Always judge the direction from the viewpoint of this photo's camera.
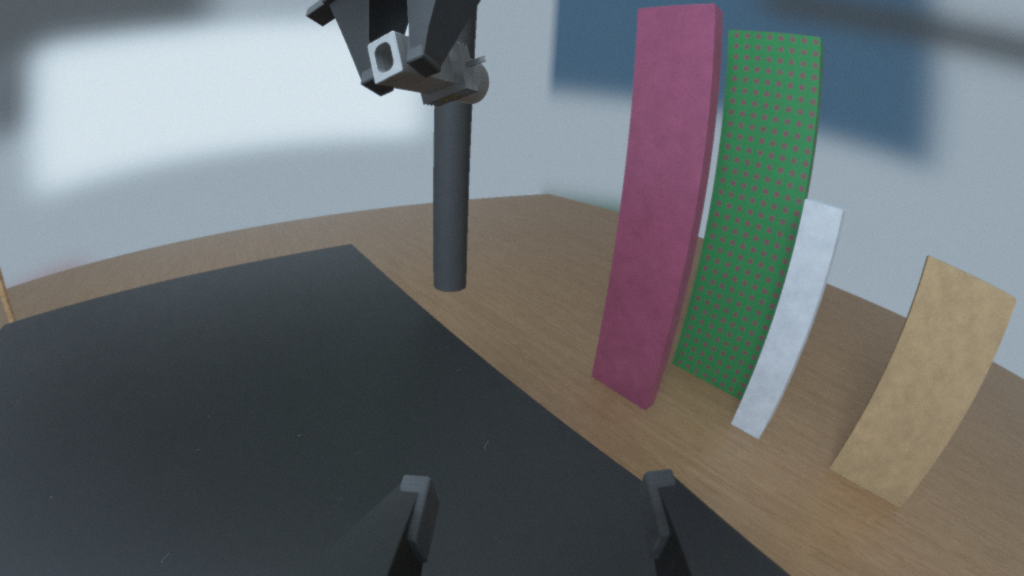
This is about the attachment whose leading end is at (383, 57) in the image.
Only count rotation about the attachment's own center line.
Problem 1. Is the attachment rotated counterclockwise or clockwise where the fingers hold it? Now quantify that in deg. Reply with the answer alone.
Counterclockwise, 2°
